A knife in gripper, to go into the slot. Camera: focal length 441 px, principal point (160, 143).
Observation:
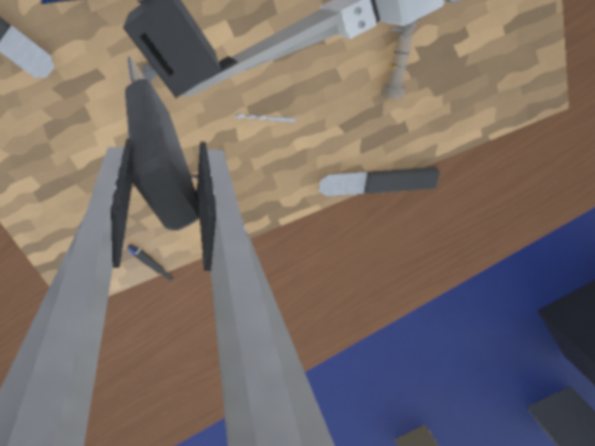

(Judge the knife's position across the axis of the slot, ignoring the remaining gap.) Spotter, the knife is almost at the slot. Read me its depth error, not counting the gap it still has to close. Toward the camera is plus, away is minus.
-8 mm
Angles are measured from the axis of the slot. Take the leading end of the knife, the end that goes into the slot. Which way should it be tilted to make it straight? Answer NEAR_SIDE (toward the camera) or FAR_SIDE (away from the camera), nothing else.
NEAR_SIDE
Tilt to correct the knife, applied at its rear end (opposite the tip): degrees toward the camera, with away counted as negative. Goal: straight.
-6°
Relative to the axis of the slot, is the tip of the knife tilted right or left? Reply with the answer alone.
Left
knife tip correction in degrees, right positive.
6
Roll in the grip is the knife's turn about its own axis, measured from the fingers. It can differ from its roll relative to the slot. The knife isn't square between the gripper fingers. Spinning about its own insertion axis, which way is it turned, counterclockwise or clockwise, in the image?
counterclockwise
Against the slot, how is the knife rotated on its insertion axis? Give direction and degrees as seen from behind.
Clockwise 5°
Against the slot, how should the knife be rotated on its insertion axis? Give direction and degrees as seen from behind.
Anticlockwise 5°
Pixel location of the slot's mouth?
(157, 55)
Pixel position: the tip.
(140, 73)
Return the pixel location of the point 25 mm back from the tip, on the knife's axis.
(144, 88)
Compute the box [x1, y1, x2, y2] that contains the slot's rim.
[139, 32, 174, 76]
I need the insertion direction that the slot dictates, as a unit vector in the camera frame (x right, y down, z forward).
[0.03, -0.49, 0.87]
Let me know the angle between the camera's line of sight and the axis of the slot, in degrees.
18
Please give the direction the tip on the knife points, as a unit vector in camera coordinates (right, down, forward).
[-0.10, -0.41, 0.91]
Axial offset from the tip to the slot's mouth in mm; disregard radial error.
9 mm
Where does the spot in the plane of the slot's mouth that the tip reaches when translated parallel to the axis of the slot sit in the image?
(142, 67)
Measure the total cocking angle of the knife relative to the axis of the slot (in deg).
9
